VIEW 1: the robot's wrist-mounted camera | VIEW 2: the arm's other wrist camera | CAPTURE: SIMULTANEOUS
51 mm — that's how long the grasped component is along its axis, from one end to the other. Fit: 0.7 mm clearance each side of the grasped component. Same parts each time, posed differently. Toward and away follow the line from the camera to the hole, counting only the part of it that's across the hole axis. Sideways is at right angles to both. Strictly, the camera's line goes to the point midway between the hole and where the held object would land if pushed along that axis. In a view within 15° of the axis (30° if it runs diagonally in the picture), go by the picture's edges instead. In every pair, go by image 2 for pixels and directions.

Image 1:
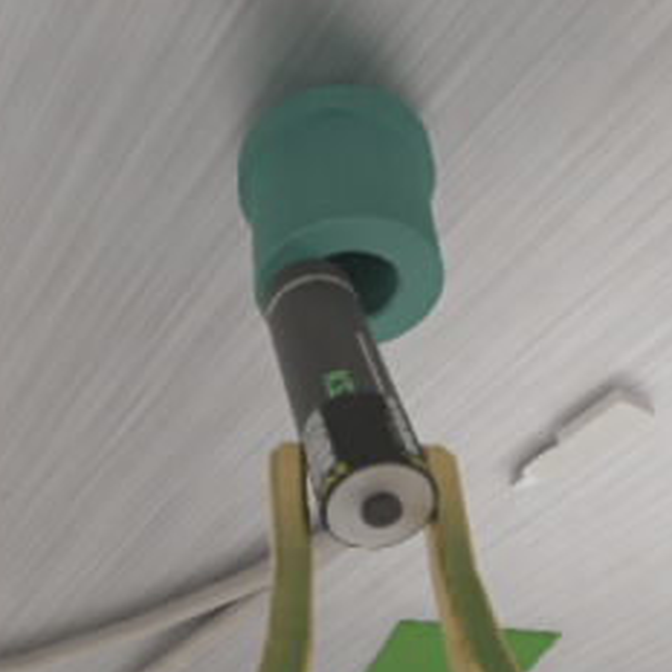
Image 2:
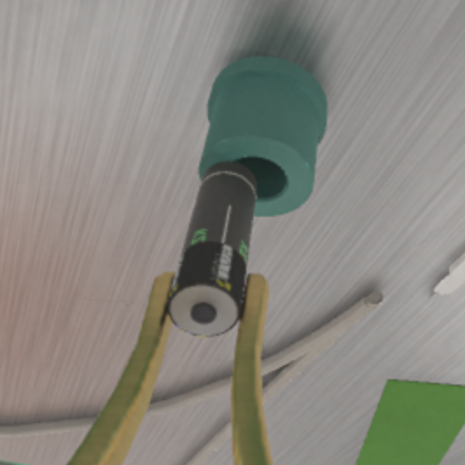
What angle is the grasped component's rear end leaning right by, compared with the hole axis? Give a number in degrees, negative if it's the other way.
1
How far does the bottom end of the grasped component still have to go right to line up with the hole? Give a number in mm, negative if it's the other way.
7
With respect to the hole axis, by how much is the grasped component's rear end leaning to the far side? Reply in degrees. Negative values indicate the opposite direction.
-16
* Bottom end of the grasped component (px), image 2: (229, 184)
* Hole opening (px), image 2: (256, 180)
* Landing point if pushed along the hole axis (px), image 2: (230, 179)

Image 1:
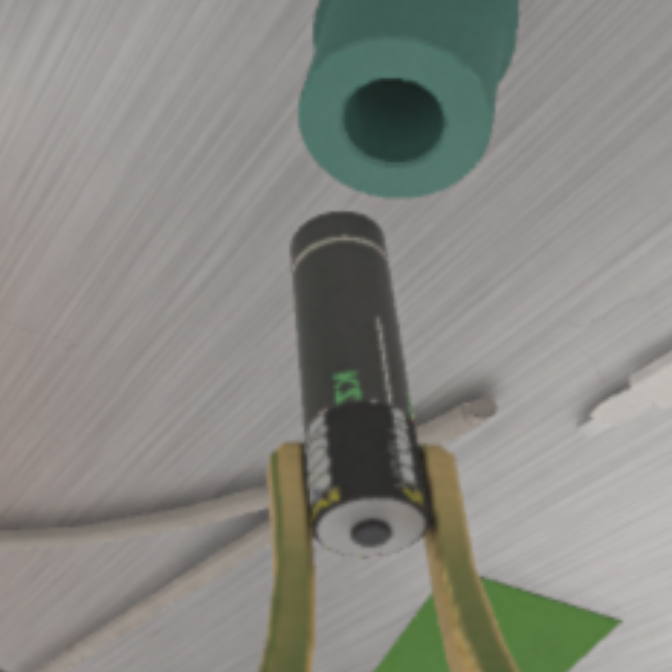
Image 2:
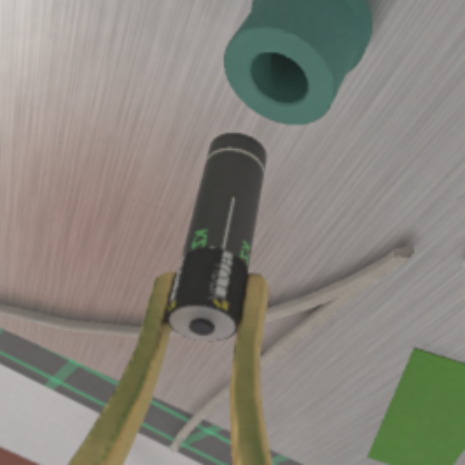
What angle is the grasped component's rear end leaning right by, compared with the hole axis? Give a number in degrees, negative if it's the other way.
12
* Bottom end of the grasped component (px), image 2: (238, 153)
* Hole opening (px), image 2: (278, 80)
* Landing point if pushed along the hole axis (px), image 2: (266, 105)

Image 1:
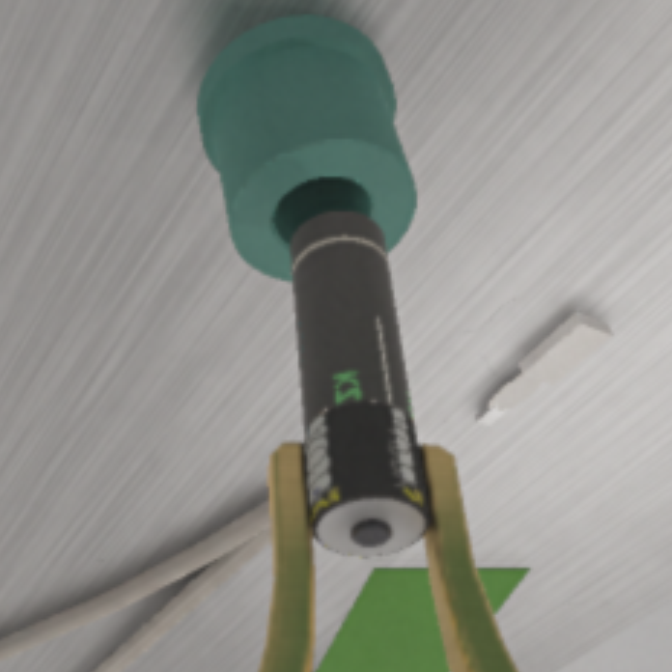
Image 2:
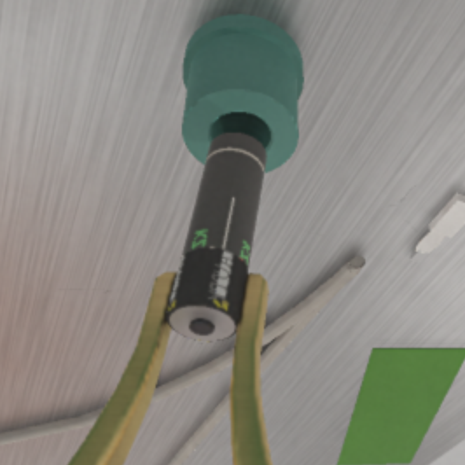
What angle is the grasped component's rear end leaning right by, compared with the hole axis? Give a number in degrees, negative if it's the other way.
-6
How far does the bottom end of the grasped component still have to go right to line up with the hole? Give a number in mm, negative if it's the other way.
0
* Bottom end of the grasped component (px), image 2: (238, 153)
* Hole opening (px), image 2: (241, 136)
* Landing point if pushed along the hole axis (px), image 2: (239, 128)
